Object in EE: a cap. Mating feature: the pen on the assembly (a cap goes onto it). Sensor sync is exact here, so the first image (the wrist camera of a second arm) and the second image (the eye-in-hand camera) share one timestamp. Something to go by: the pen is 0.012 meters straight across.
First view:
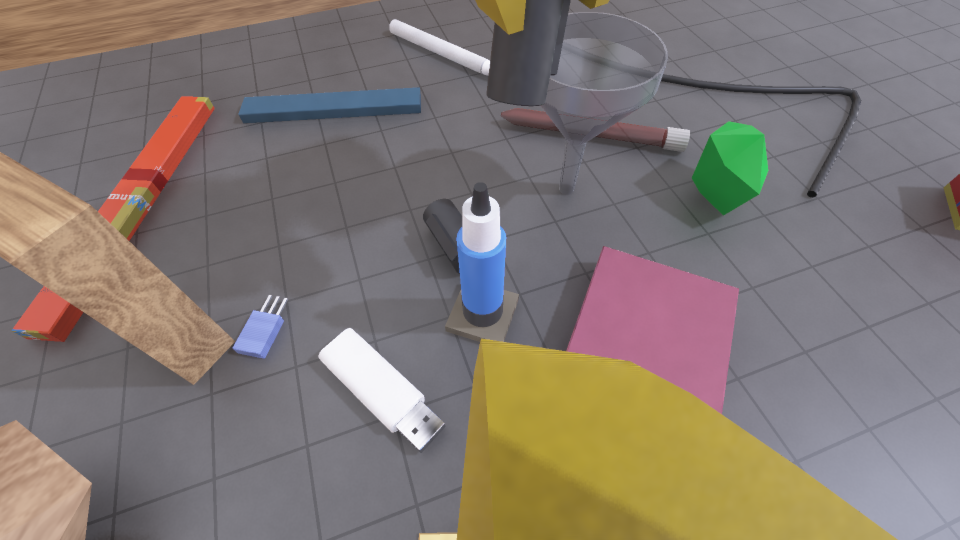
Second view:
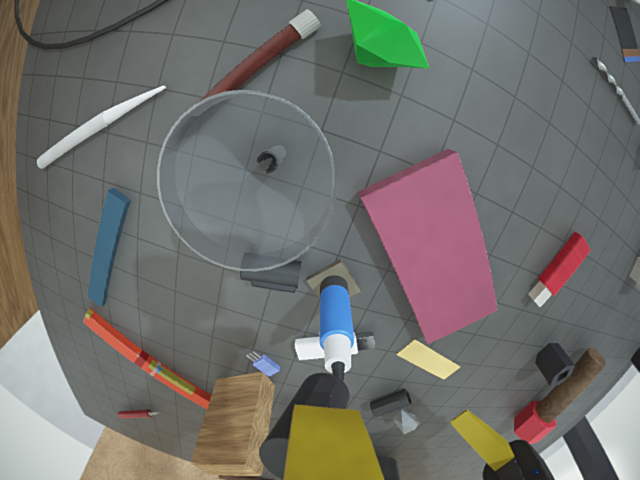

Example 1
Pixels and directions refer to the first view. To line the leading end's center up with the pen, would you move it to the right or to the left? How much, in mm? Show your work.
Leading end at (515, 99), pen at (480, 186)
Gap along the axis ≈ 17.0 mm
Pushed straight on, it lands at (512, 150)
Its miss has a component of 31.4 px to the right
Scale that way ≈ 3.55 px/mm
Offset = 31.4 / 3.55 = 8.8 mm
So: Left, 8.8 mm

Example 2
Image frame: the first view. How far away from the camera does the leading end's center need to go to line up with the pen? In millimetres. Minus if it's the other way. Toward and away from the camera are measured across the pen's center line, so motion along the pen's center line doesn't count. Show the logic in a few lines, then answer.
The first view: leading end at (515, 99), pen at (480, 186)
The second view: leading end at (325, 393), pen at (338, 382)
Let g be the gap along the axis, d the offset away from the first view's camera, and s the offset to the right in the first view
s ≈ 8.9 mm
In the first view it looks 22.2 mm out along the axis: 0.7 g + 0.71 d - 0.04 s = 22.2
In the second view it looks 3.4 mm out along the axis: 0.79 g - 0.43 d - 0.43 s = 3.4
Solving: g = 17.2 mm, d = 14.8 mm
So: -14.8

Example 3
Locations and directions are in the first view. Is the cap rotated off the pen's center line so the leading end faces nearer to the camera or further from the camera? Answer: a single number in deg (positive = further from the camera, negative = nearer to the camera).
-25

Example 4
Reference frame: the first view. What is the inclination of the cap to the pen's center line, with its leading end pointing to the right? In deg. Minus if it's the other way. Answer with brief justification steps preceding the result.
Leading end at (515, 99)
20 mm back along its center line: (528, 11)
If it were straight, that would be at (520, 21)
The difference has a component of 9.6 px to the right
At about 4.35 px/mm, that's 9.6 / 4.35 = 2.2 mm
Its rear end leans asin(2.2 / 20) = 6° that way, so its leading end points to the left
So: -6
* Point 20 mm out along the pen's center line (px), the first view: (479, 126)
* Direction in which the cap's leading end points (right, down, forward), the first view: [-0.11, 0.85, 0.52]
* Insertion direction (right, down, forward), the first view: [0.01, 0.56, 0.83]
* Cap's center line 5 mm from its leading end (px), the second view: (321, 401)
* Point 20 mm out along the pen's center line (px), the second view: (340, 425)
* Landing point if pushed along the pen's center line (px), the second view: (325, 354)

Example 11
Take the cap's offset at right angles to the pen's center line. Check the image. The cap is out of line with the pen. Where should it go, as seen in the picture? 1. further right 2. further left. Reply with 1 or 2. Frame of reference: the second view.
1
